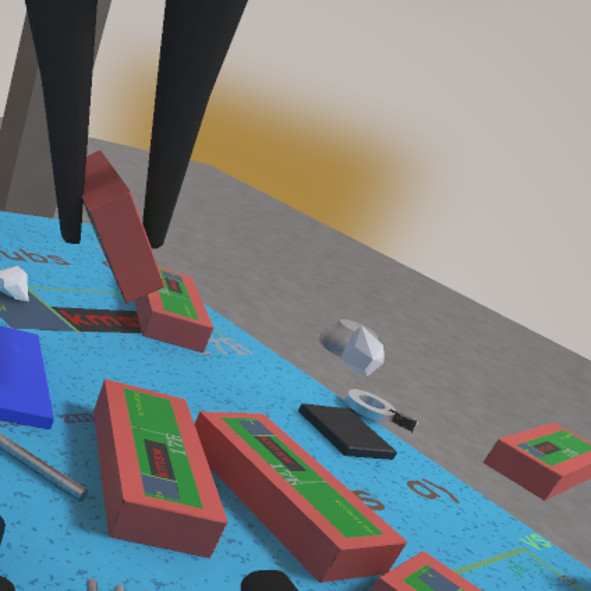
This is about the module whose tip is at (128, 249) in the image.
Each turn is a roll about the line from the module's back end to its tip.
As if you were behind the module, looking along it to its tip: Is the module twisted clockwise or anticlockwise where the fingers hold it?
Clockwise
